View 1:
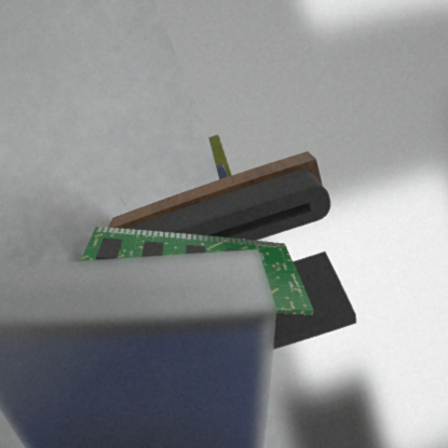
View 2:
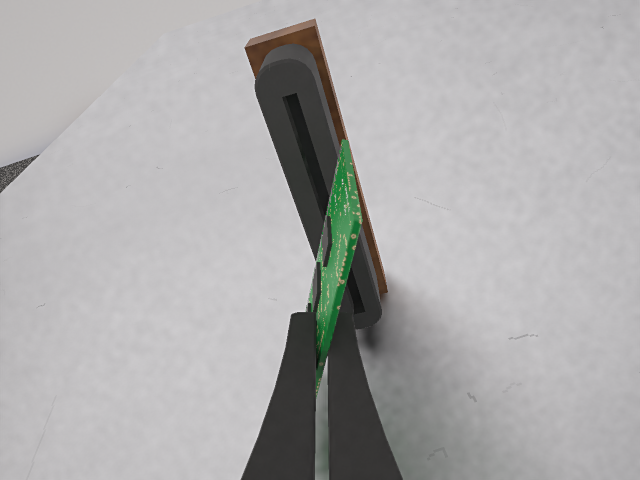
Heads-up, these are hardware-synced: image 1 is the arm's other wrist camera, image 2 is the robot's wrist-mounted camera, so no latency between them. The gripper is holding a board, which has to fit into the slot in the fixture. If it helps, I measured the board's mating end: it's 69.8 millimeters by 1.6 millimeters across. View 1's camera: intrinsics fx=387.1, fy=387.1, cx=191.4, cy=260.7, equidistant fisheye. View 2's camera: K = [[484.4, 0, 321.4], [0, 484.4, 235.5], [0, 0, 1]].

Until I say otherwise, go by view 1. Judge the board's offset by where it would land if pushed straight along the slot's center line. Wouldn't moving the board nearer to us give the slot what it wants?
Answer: No
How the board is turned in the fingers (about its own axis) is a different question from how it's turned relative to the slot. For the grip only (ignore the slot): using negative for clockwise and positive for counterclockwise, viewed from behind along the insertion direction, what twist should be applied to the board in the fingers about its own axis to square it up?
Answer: 10°
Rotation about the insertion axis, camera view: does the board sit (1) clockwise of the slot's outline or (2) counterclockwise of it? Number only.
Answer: 1
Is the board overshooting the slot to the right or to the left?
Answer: left
